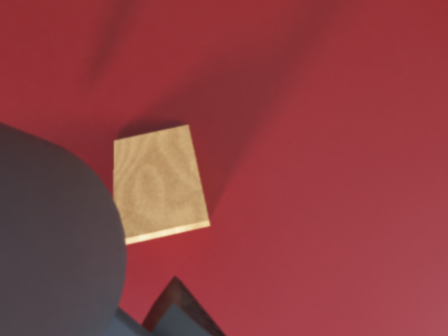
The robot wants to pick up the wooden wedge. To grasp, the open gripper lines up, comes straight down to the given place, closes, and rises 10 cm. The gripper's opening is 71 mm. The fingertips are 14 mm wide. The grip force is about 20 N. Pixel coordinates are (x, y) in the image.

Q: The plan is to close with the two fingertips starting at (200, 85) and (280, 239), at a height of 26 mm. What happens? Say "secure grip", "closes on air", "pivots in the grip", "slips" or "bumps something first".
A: closes on air
